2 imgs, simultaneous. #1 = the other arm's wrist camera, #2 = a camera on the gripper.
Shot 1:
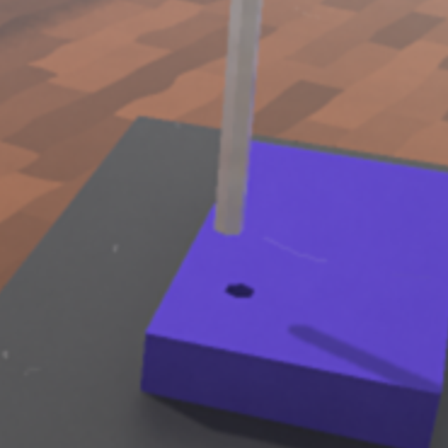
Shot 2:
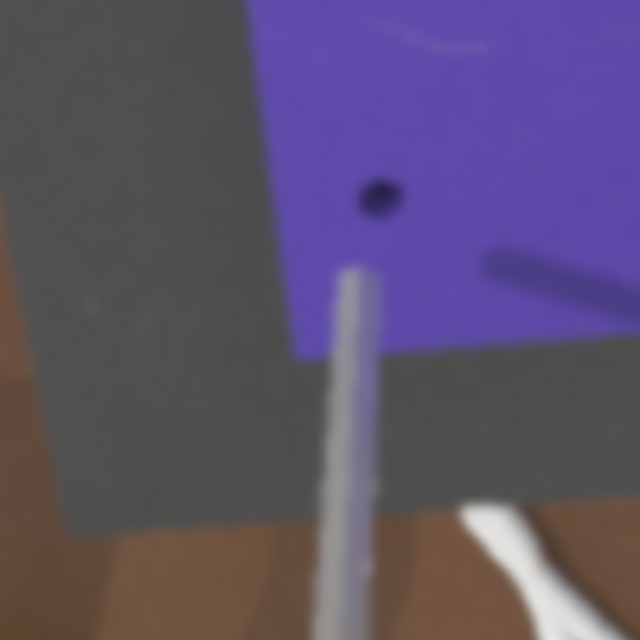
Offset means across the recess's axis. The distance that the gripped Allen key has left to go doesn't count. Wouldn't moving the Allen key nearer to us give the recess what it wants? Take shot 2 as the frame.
Yes

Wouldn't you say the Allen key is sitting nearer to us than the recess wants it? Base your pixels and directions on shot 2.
No

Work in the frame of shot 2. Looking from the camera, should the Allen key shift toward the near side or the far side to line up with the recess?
Near side

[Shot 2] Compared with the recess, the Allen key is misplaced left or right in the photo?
Left

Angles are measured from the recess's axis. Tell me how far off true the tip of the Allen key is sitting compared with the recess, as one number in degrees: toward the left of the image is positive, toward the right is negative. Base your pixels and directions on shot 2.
-2.7°

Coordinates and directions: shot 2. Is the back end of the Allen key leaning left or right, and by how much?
Left, 2.7°
